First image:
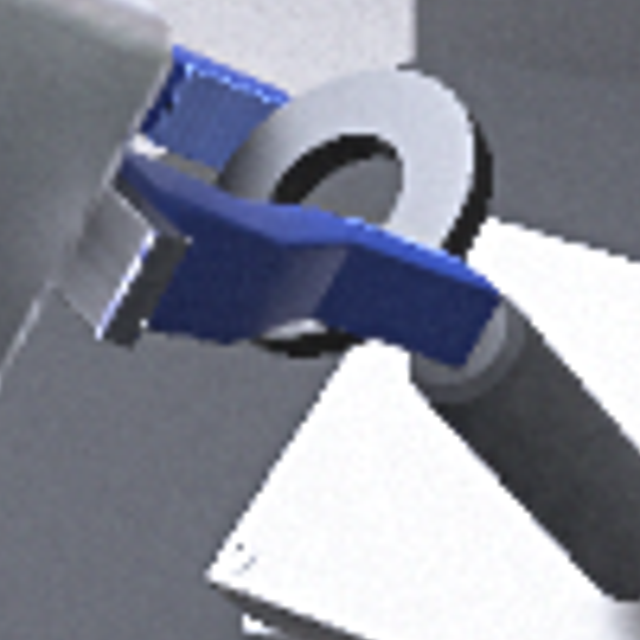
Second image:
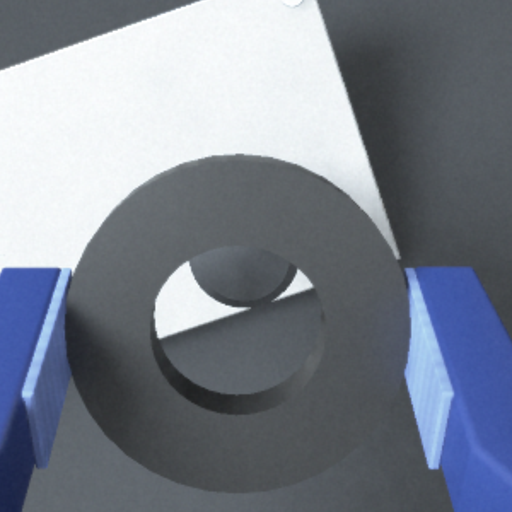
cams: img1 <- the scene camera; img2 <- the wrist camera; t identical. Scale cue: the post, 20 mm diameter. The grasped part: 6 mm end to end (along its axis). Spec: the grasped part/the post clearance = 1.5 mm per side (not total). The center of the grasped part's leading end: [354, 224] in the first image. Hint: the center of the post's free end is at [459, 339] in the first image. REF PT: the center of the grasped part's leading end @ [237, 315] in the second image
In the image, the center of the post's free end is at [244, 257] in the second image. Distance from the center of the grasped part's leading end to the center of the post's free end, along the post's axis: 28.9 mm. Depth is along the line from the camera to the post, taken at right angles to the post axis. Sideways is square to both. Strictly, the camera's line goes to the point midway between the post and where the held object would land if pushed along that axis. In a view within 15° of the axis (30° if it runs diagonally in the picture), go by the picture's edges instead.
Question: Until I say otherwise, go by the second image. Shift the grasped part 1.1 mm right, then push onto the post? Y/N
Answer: Yes. It's already straight, so go ahead.
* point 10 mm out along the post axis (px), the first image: [425, 301]
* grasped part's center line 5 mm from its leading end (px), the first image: [336, 204]
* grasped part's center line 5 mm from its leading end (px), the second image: [238, 328]
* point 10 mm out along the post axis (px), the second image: [244, 273]
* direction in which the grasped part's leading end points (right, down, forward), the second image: [-0.01, -0.13, 0.99]
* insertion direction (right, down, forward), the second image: [0.00, -0.13, 0.99]
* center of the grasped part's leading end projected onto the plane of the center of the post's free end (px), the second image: [237, 258]
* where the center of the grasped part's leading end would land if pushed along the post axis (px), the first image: [454, 337]
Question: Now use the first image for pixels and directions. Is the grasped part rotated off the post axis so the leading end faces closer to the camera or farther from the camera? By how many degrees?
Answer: 0°
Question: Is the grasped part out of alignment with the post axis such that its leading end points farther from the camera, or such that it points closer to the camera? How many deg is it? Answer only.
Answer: 0°
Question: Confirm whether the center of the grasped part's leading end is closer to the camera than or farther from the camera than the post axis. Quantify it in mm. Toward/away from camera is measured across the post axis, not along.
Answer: 1.1 mm farther
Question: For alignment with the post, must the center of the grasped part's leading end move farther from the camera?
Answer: no
